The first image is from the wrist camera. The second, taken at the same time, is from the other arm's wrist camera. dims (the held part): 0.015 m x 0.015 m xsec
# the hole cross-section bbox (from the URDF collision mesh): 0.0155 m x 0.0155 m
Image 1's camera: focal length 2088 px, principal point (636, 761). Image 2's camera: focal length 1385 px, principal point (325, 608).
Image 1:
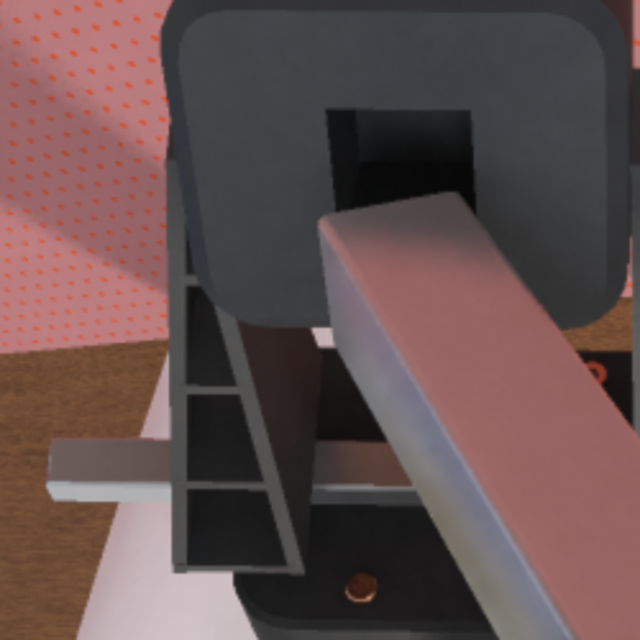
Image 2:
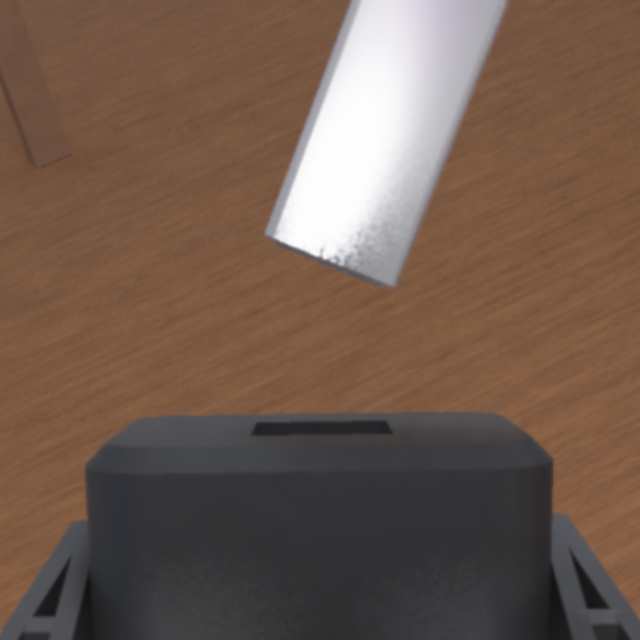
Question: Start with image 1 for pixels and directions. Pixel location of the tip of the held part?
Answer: (396, 271)
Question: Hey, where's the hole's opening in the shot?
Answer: (403, 177)
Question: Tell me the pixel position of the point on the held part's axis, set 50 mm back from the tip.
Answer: (559, 523)
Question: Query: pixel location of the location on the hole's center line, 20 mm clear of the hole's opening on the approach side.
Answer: (382, 267)
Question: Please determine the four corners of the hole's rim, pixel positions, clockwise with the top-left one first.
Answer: (325, 108), (471, 110), (478, 243), (338, 242)
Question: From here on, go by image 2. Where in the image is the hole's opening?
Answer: (321, 427)
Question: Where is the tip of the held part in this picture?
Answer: (329, 263)
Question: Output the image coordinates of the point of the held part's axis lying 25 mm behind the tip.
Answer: (415, 37)
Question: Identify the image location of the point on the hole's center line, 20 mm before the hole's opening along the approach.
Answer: (319, 245)
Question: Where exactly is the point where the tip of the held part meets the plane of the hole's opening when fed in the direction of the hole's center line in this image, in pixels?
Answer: (331, 428)
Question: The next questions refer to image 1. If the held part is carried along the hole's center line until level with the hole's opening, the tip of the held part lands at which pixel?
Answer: (414, 190)
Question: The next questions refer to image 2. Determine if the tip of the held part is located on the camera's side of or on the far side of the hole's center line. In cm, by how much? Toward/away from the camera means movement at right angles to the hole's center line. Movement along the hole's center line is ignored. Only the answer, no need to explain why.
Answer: Camera's side, 0.1 cm
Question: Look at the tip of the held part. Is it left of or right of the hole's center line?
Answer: Right
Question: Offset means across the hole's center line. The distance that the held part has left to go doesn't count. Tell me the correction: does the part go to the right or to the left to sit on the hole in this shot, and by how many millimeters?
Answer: To the left, 1 millimeter
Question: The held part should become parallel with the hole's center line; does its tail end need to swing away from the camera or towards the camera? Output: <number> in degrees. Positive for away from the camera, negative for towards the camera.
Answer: -2
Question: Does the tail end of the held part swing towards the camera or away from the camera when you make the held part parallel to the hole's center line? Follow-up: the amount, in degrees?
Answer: Towards, 2 degrees
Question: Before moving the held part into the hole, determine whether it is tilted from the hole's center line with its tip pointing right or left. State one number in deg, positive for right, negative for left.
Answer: -22
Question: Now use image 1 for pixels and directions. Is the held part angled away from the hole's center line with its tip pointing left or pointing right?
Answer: Left
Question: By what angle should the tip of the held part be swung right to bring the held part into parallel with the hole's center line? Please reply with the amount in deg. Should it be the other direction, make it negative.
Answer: 21
